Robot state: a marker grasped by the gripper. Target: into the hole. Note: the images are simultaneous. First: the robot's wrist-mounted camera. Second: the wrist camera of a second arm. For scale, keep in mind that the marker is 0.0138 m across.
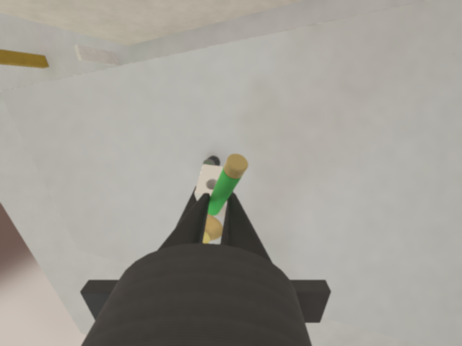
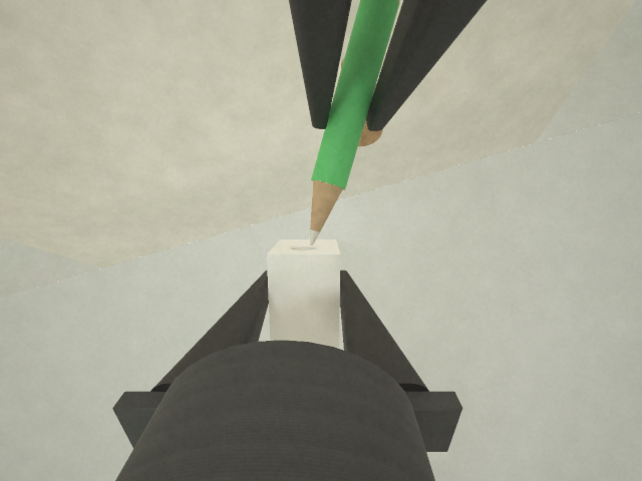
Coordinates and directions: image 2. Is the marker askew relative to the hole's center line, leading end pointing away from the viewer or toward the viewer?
toward

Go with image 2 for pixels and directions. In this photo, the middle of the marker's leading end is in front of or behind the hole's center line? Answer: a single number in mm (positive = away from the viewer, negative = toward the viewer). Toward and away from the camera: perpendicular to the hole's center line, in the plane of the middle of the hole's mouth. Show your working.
Image 2: leading end at [311, 245], hole at [303, 247]
Image 1: leading end at [208, 217], hole at [212, 183]
Let g be the gap along the axis, d the offset away from image 2's camera, and s the offset to the right in image 2
s ≈ 3.3 mm
In image 2 it looks 0.7 mm out along the axis: 0.98 g + 0.2 d = 0.7
In image 1 it looks -33.8 mm out along the axis: 0.5 g + 0.83 d - 0.25 s = -33.8
Solving: g = 10.1 mm, d = -45.8 mm
So: -45.8

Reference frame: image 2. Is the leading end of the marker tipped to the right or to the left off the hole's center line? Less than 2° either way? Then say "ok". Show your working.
Leading end at [311, 245]
50 mm back along its center line: [347, 118]
If it were straight, that would be at [309, 109]
The difference has a component of 37.7 px to the right
At about 2.71 px/mm, that's 37.7 / 2.71 = 13.9 mm
Its rear end leans asin(13.9 / 50) = 16° that way, so its leading end points to the left
So: left

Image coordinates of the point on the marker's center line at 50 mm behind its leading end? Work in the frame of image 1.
[219, 196]

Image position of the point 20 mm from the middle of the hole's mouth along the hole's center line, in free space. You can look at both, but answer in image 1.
[210, 174]

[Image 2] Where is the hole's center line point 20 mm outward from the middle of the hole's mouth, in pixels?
[303, 212]

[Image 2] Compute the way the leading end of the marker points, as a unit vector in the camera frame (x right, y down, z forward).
[-0.28, 0.95, 0.12]

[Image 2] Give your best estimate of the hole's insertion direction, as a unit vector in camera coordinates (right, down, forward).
[0.00, 0.98, 0.19]

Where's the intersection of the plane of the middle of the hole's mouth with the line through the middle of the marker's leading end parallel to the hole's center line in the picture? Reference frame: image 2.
[311, 269]

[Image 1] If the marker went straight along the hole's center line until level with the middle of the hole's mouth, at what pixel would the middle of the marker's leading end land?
[209, 220]
